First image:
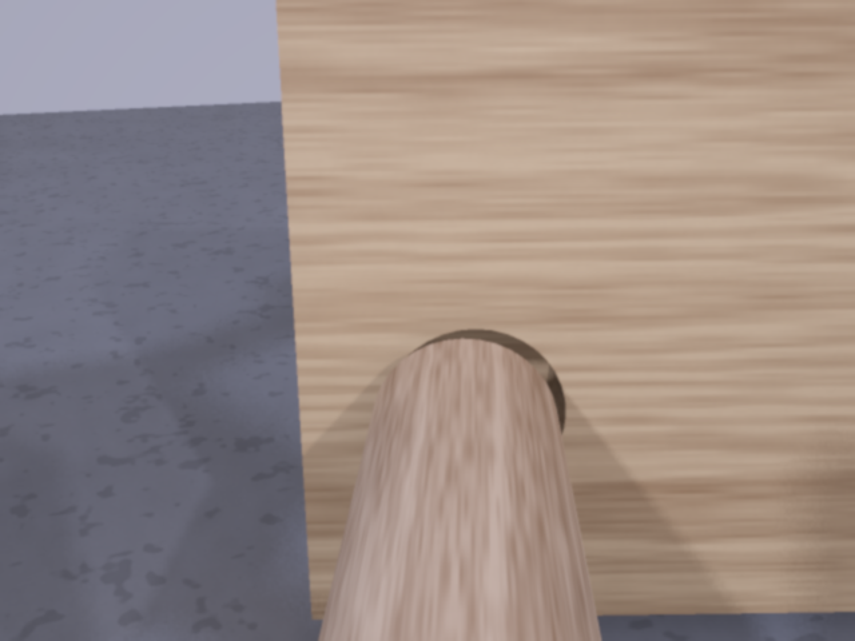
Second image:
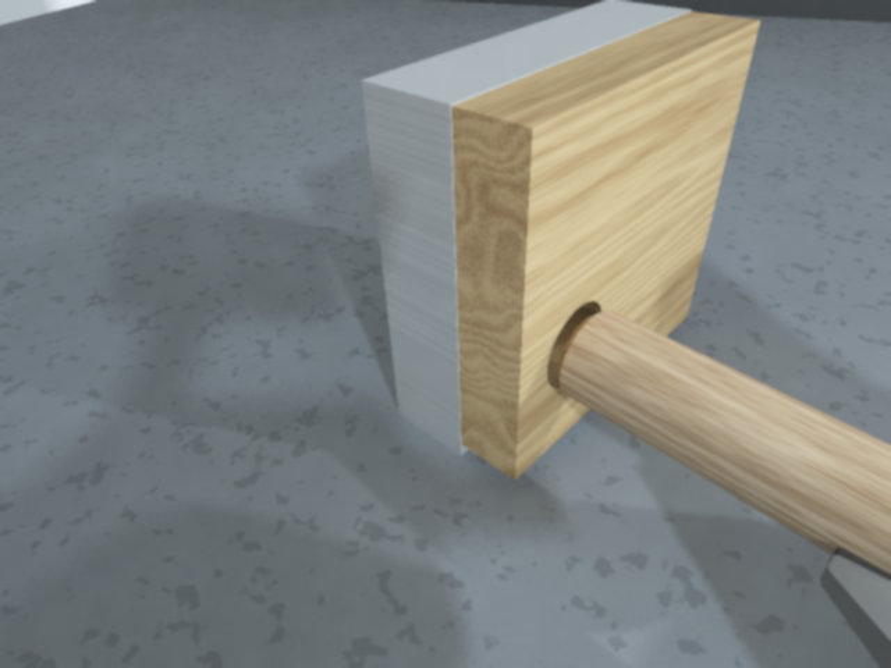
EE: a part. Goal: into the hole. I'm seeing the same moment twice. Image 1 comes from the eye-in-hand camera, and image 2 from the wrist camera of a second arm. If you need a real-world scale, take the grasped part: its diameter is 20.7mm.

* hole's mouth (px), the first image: (473,415)
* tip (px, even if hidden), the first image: (464,417)
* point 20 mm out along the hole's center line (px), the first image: (485,504)
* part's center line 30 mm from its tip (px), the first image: (461,572)
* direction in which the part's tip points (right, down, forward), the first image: [0.04, -0.34, 0.94]
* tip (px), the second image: (582,349)
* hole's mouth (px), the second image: (575,345)
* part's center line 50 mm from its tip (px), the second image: (816,476)
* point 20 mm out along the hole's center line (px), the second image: (657,385)
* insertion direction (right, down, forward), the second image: [-0.73, -0.40, 0.55]
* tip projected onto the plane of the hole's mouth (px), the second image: (572,344)
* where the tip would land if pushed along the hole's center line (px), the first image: (463,408)

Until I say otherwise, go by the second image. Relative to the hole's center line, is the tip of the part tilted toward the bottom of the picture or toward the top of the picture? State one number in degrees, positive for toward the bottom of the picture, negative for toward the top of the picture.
-2

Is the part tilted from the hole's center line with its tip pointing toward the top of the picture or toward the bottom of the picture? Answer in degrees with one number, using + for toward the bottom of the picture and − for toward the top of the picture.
-2

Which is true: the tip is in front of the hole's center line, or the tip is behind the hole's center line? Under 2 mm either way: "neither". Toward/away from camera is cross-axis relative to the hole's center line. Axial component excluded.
neither

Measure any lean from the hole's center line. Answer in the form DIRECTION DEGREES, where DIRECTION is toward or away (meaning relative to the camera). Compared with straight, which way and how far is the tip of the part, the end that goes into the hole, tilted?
away 2

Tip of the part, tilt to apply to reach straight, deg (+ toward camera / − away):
2°
